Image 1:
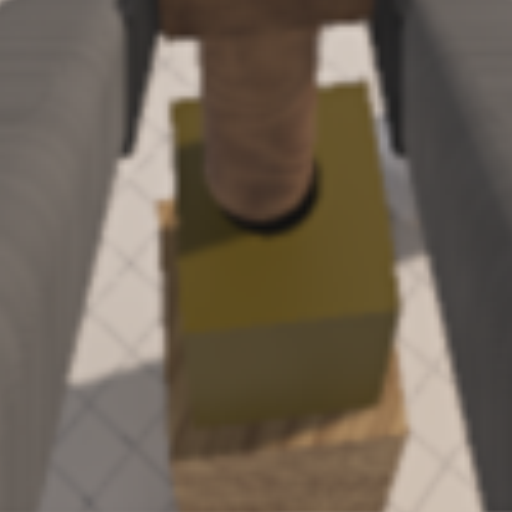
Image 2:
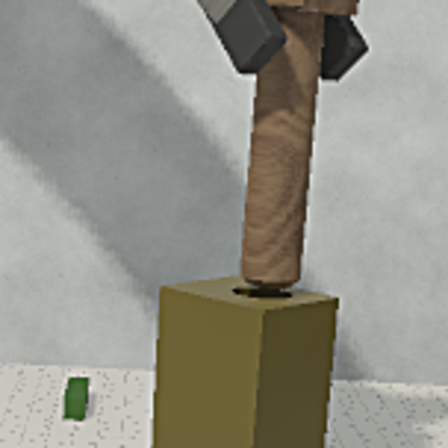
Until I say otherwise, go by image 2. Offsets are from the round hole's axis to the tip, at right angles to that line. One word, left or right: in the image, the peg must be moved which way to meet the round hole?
left
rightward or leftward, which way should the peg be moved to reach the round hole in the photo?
leftward
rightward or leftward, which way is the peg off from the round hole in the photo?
rightward
